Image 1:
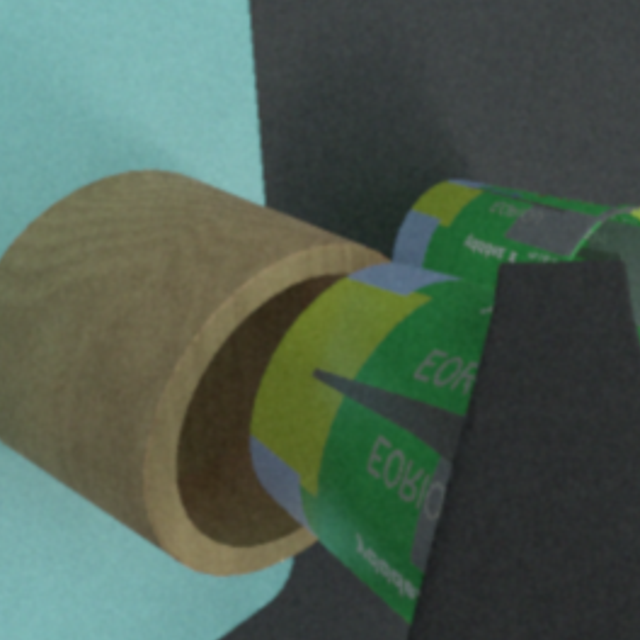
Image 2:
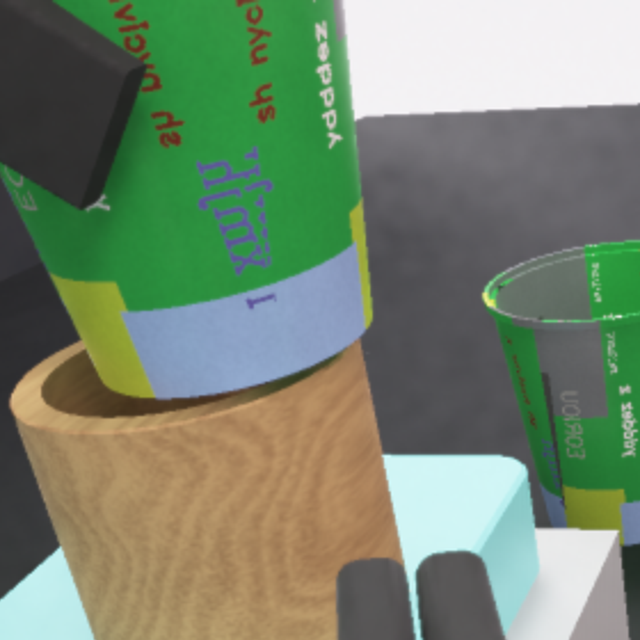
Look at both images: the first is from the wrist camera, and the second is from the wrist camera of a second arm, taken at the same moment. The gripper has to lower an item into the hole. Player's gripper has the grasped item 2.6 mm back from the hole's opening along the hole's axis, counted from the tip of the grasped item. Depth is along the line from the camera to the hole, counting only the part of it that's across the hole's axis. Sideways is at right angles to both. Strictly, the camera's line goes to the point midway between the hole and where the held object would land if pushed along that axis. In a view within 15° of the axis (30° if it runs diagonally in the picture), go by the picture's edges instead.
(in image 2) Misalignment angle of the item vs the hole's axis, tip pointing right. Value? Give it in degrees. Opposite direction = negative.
1
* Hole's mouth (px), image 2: [185, 357]
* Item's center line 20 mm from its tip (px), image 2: [200, 209]
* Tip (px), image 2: [237, 340]
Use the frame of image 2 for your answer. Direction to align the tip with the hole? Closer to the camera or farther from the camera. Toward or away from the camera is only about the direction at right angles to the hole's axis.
Farther
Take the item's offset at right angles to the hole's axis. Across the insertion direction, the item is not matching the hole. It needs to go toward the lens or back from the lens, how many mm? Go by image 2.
Back from the lens, 5 mm.
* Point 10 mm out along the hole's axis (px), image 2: [168, 295]
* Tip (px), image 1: [358, 385]
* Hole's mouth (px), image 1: [300, 408]
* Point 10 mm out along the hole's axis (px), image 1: [343, 431]
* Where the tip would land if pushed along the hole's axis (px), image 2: [241, 355]
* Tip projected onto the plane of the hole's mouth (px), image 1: [347, 379]
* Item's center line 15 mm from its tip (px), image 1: [422, 419]
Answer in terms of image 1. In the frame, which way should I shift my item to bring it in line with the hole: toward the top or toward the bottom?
bottom
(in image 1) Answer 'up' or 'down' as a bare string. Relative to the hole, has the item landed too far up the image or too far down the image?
up
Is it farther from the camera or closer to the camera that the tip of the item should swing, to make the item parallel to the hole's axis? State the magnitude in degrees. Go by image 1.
0 degrees
